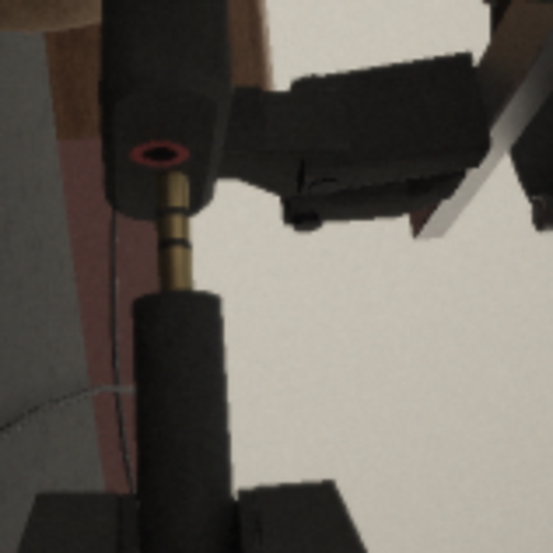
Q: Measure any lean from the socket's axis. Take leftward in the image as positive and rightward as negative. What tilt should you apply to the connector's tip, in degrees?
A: -2°

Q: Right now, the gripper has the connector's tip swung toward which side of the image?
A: Left

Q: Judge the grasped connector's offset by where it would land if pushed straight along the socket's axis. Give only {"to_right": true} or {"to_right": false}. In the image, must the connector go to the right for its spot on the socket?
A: {"to_right": false}
